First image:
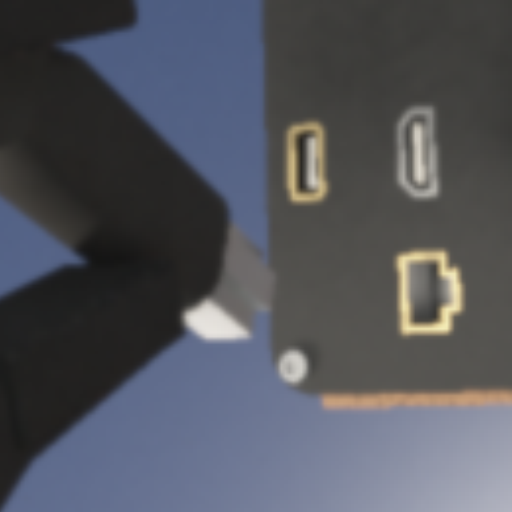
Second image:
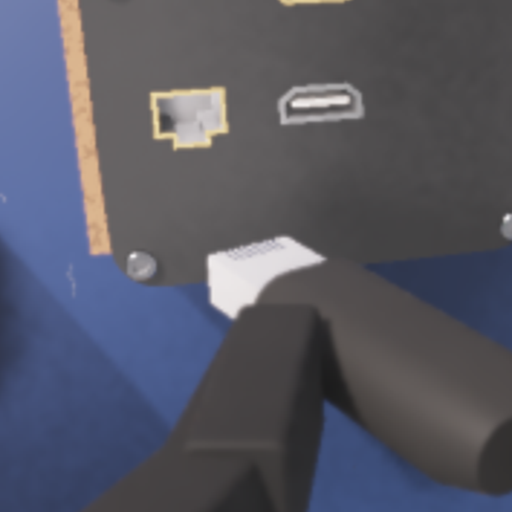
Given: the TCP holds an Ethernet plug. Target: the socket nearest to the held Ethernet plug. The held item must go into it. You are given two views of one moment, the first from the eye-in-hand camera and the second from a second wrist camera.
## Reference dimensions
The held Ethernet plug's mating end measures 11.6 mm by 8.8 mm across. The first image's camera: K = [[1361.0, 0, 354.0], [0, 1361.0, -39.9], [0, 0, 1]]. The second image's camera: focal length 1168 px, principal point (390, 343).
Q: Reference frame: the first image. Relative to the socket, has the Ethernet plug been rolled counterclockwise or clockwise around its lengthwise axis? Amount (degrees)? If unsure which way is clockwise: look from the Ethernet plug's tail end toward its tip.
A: 0°
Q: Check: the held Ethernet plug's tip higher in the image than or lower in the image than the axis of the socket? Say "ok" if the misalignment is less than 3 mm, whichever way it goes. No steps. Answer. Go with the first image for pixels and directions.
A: ok
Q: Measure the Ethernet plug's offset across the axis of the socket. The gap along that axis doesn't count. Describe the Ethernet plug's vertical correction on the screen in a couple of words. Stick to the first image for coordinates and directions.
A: Move it up
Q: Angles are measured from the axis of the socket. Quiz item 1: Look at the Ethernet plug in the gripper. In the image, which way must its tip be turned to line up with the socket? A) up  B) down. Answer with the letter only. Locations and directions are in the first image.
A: A
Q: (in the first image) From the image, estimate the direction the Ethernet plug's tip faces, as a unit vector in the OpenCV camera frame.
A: [0.35, 0.55, 0.76]
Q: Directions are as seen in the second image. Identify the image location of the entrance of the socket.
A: (189, 113)
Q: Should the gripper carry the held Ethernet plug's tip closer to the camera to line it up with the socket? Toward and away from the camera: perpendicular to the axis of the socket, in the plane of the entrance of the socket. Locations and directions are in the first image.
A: no
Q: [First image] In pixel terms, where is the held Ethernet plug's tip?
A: (235, 295)
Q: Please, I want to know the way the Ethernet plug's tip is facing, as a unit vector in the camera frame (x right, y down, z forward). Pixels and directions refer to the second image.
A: [-0.58, -0.36, 0.73]
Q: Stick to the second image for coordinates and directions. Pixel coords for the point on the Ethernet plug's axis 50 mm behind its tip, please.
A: (489, 424)
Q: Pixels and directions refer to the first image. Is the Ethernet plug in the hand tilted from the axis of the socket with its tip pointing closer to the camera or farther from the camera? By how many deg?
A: 0°
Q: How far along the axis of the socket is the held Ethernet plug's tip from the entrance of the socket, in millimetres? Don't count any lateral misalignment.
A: 79.2 mm
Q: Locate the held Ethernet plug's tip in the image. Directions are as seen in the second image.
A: (248, 268)
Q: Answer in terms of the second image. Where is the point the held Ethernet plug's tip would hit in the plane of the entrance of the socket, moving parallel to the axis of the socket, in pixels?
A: (183, 119)
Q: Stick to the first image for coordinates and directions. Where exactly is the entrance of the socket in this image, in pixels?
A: (424, 292)
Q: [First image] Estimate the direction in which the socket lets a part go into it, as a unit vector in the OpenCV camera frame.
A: [0.37, 0.23, 0.90]
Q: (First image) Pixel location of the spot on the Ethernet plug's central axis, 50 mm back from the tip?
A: (36, 120)
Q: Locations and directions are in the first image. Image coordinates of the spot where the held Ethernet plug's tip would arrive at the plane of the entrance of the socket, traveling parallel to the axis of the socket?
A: (430, 299)
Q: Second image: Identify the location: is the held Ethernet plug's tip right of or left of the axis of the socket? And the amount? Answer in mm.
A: left, 1.5 mm
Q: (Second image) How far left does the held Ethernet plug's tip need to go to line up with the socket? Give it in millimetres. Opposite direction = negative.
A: -1.5
